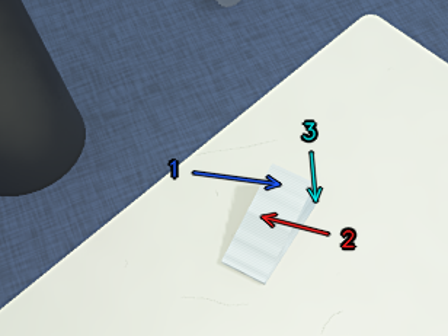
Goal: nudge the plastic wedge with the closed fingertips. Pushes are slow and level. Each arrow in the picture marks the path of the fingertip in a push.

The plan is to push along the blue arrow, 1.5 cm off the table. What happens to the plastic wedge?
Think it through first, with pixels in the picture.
The push goes from [194, 172] to [278, 184].
In the picture, it goes mostly right.
The center of mass is at [275, 216]. Projected to the push's height, it's at [274, 209].
The push's line passes above the center of mass.
Pushing right, above the center of mass, turns it clockwise.
Answer: It slides, and turns clockwise by about 35° (seen from above).
